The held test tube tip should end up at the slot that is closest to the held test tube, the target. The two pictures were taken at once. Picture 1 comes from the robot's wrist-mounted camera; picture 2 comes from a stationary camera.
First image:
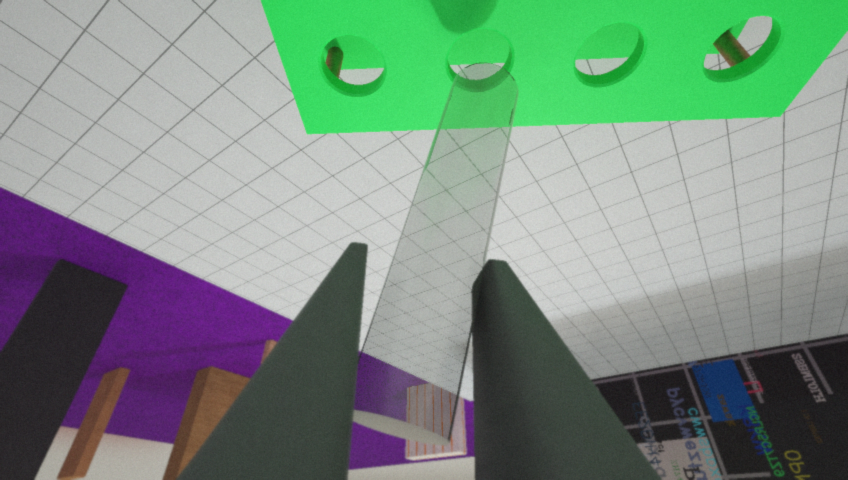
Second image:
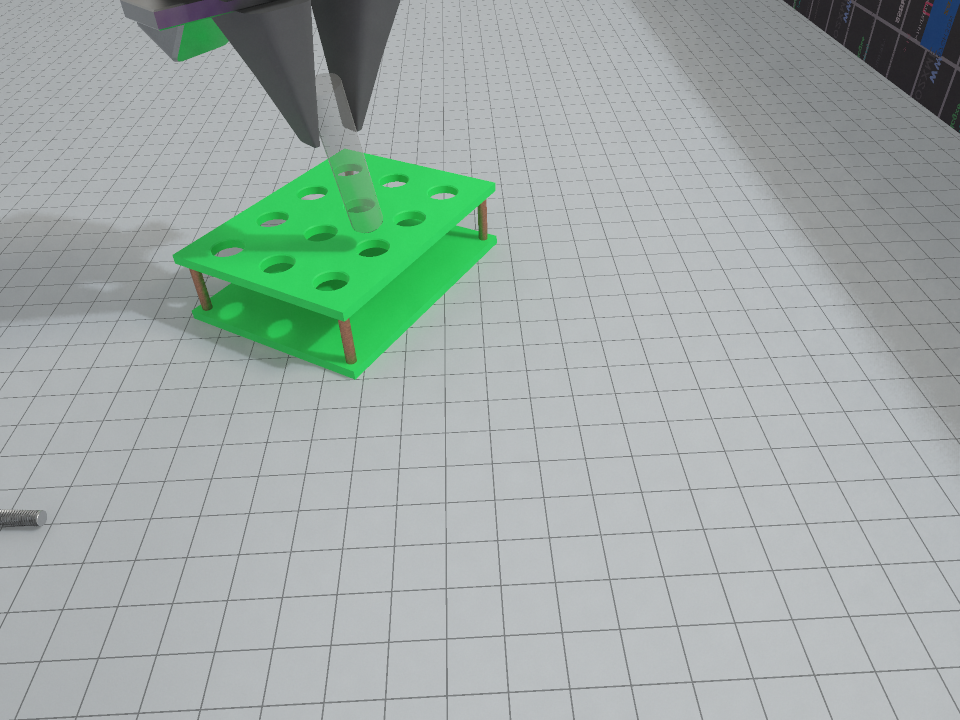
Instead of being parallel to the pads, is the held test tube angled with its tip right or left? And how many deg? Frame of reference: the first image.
13 deg right
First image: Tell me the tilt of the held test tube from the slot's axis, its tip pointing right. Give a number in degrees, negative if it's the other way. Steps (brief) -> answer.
Tip at (485, 90)
50 mm back along its center line: (432, 285)
If it were straight, that would be at (513, 286)
The difference has a component of 80.3 px left
At about 6.44 px/mm, that's 80.3 / 6.44 = 12.5 mm
Its rear end leans asin(12.5 / 50) = 14° that way, so its tip points right
=> +14
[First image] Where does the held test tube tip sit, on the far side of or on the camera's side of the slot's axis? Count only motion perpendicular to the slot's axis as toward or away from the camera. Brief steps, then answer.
The first image: tip at (485, 90), slot at (479, 62)
The second image: tip at (367, 222), slot at (372, 247)
Let g be the gap along the axis, d the offset away from the first image's camera, and s the offset to the right in the first image
s ≈ 0.3 mm
In the first image it looks 6.0 mm out along the axis: 0.52 g + 0.85 d = 6.0
In the second image it looks 11.2 mm out along the axis: 0.86 g - 0.25 d + 0.44 s = 11.2
Solving: g = 12.7 mm, d = -0.7 mm
=> Camera's side
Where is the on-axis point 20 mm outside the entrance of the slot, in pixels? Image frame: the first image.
(487, 113)
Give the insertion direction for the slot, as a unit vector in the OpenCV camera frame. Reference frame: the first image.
[0.00, -0.81, 0.59]
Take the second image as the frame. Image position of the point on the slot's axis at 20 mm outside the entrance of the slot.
(366, 209)
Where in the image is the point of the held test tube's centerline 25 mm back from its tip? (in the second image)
(353, 180)
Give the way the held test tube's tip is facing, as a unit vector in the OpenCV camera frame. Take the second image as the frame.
[0.12, 0.59, 0.79]
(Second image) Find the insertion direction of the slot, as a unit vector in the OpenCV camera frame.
[0.03, 0.77, 0.64]
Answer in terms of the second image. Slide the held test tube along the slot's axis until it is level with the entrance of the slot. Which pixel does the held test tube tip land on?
(371, 246)
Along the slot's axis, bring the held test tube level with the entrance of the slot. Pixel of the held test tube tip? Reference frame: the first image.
(480, 59)
